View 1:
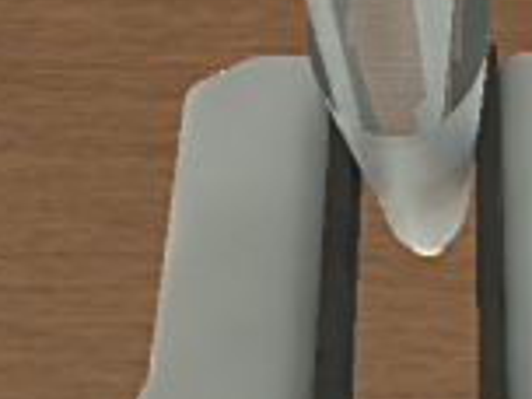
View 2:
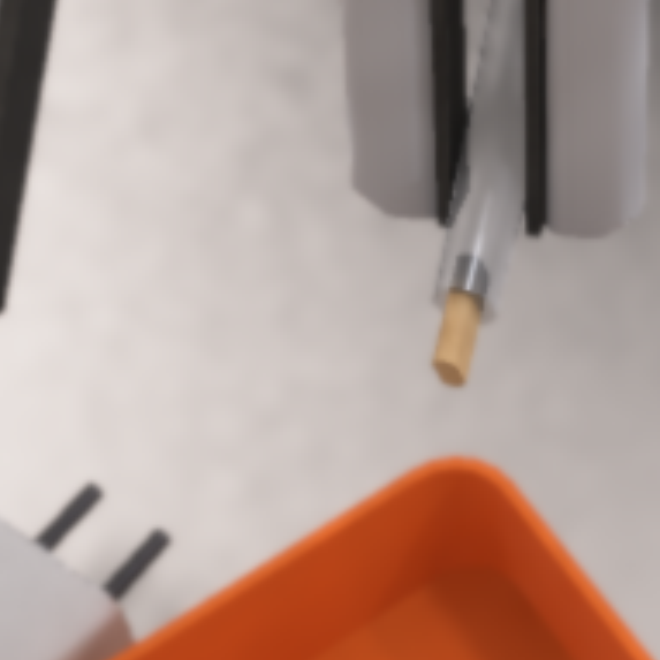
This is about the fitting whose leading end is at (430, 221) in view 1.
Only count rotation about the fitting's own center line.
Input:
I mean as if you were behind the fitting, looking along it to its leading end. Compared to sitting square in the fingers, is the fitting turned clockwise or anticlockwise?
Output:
clockwise

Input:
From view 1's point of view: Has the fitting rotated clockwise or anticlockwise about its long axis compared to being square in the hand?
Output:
clockwise
